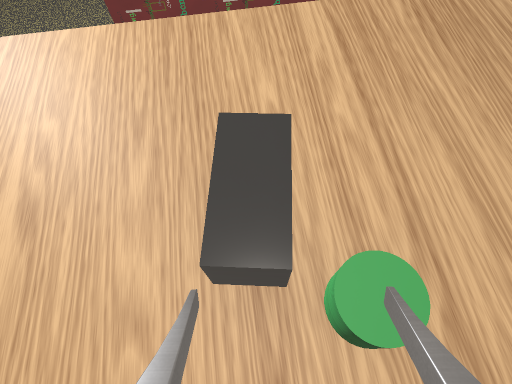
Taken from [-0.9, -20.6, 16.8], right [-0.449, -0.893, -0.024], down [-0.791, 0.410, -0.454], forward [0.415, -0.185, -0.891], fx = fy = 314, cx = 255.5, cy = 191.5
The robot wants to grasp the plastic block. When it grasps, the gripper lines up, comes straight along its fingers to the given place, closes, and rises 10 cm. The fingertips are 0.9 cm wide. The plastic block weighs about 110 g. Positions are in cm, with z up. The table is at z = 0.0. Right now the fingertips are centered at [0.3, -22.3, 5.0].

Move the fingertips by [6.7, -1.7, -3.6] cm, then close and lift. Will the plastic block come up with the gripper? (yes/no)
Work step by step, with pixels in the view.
Open fingertips: [194, 181] and [313, 179]
Their height above the table: 1.4 cm
Way in: clear.
The fingers overlap it by 4.4 cm from their tips.
Width at the pads: 3.9 cm
Once gripped, the pads press on it head-on.
Weight: about 110 g
Center of mass: [252, 198]
The pads can hold that.
Answer: yes

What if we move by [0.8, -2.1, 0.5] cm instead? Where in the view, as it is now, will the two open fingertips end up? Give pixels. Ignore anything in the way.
[240, 247] and [422, 244]
